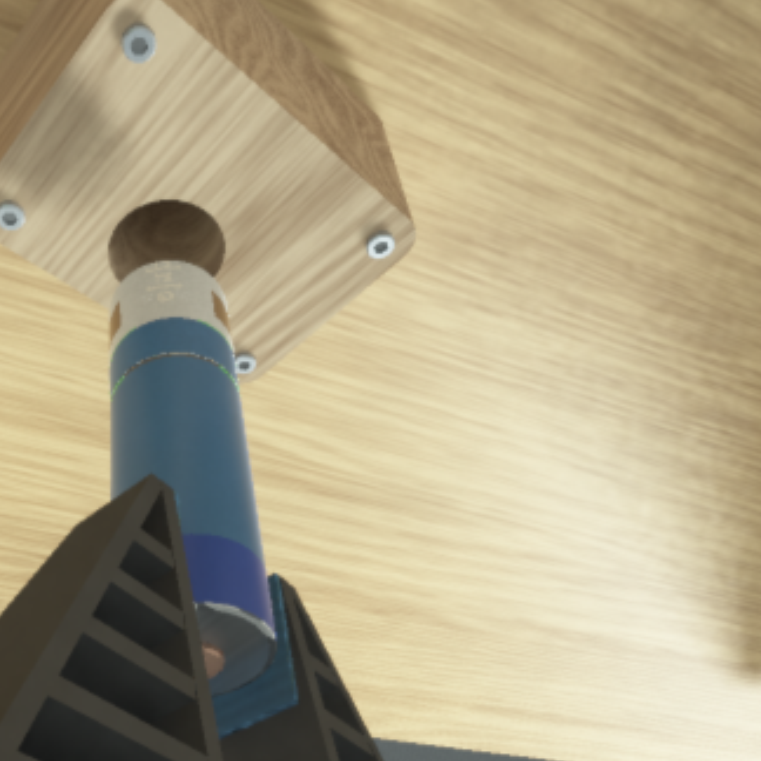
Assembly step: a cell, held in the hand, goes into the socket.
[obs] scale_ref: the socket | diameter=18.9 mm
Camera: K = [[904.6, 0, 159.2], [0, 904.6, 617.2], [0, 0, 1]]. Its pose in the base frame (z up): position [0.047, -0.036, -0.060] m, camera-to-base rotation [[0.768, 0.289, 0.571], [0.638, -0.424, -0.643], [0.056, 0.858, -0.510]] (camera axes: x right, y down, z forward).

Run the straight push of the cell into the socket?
Not yet. Tilt the cell's tail end 7 degrees further from the camera, pivoting on its tip. Move the cell 0.6 mm to the right and 1.7 mm nearer to the camera. Then push it straight in.

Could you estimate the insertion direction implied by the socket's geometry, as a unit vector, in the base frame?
[0.00, 0.00, -1.00]

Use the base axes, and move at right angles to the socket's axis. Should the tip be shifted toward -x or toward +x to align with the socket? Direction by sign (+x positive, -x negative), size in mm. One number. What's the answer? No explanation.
-0.7

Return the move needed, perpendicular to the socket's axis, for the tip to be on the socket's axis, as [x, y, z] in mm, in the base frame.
[-0.7, 1.6, 0.0]

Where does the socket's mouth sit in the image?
(166, 252)

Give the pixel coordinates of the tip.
(168, 313)

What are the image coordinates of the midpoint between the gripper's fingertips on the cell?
(190, 557)

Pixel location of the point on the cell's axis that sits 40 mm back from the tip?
(182, 497)

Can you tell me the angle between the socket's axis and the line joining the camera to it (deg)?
37 degrees

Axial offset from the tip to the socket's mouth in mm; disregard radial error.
12.1 mm

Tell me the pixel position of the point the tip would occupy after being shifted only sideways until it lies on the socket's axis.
(171, 304)

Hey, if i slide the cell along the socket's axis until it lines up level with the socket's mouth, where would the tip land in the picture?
(163, 262)

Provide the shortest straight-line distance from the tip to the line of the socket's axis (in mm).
1.8 mm
